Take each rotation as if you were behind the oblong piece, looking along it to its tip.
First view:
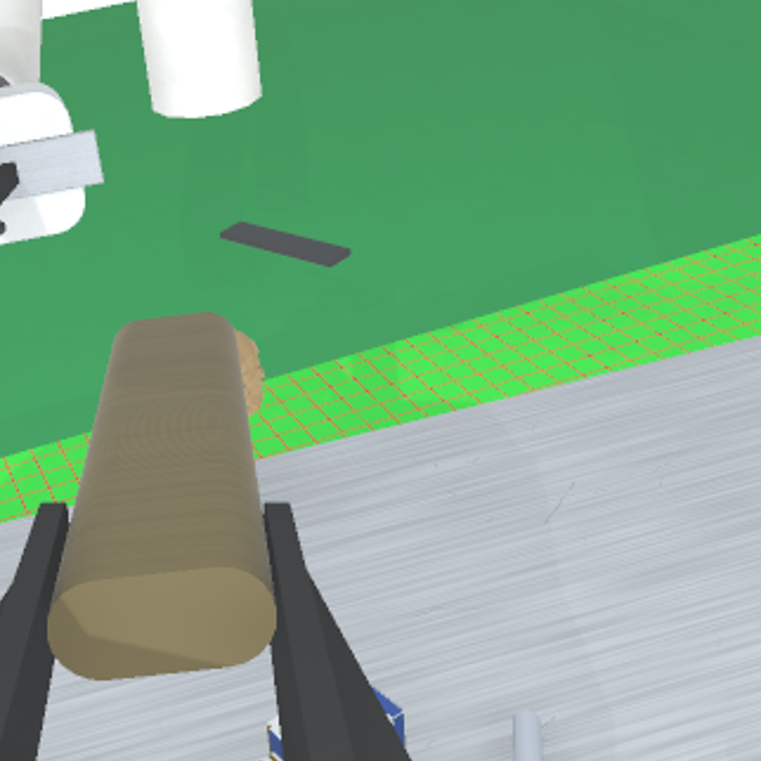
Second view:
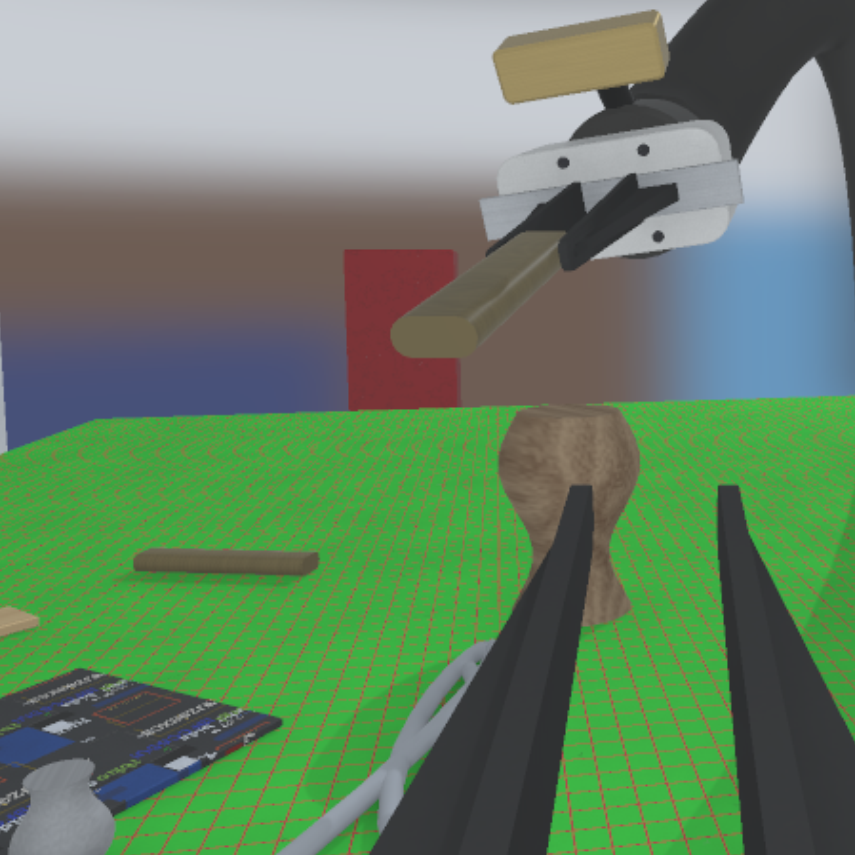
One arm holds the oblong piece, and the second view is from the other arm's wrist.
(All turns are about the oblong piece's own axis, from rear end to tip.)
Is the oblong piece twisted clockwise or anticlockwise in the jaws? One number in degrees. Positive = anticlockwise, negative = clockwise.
+7
